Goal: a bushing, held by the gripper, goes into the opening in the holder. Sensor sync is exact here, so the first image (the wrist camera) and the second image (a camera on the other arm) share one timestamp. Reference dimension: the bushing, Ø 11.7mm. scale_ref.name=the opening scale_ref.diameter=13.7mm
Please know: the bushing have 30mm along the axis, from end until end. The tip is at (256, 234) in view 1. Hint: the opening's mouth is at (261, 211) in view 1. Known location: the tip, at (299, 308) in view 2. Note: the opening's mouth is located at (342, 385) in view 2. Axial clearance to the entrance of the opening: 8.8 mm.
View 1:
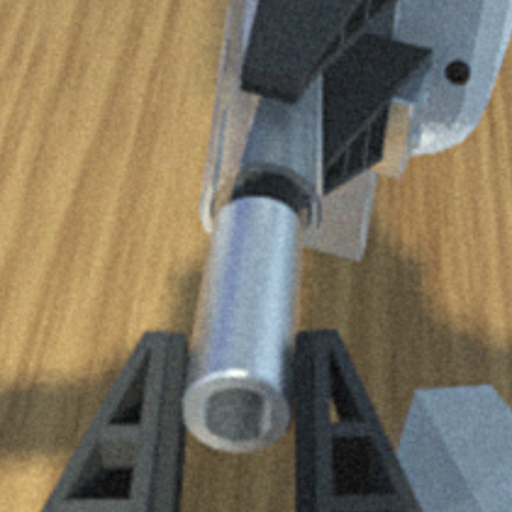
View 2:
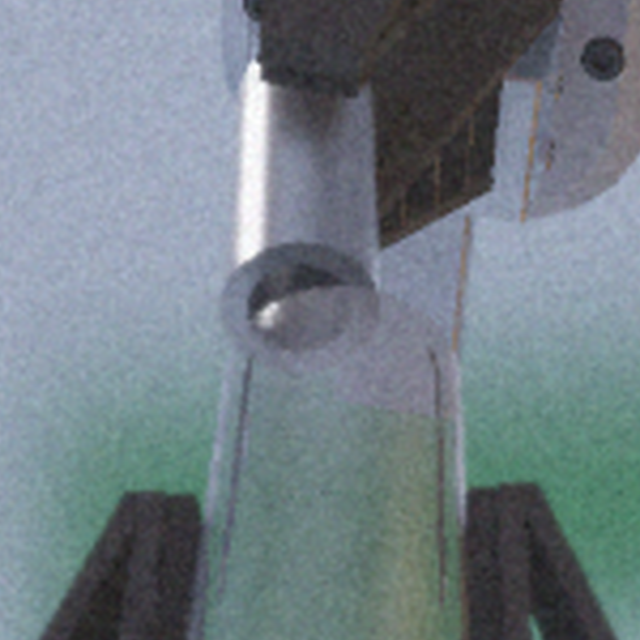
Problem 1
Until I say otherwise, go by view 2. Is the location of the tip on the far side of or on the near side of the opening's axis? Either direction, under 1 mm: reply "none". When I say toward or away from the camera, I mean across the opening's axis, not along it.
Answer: none
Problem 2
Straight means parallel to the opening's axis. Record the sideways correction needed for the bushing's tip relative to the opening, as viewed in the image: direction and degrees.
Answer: Left, 2°
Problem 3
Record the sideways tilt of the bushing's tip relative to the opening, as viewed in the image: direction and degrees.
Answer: Right, 2°
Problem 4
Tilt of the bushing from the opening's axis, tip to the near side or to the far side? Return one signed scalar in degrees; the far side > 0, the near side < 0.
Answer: 1
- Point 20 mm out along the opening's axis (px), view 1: (253, 318)
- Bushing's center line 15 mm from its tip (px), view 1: (247, 316)
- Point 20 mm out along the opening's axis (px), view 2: (350, 229)
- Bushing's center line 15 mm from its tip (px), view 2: (302, 196)
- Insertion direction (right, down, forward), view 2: [0.04, 0.44, -0.90]
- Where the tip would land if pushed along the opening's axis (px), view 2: (293, 381)
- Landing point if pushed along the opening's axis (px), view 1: (260, 191)
